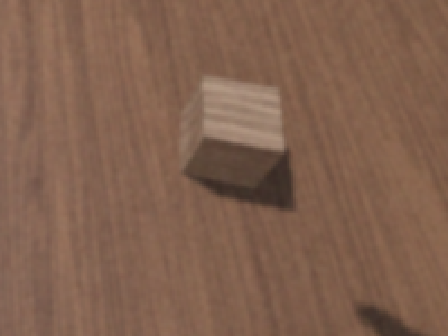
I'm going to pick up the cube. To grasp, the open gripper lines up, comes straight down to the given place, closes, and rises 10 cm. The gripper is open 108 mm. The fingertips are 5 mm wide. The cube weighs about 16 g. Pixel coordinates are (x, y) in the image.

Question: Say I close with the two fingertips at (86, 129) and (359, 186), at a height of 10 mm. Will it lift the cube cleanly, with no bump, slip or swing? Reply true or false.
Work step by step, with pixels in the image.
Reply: Way in: clear.
The fingers overlap it by 20 mm from their tips.
Width at the pads: 29 mm
Once gripped, the pads press on it head-on.
Weight: about 16 g
Center of mass: (228, 131), 10 mm horizontally from the middle of where it's gripped
The pads can hold that.
Answer: true
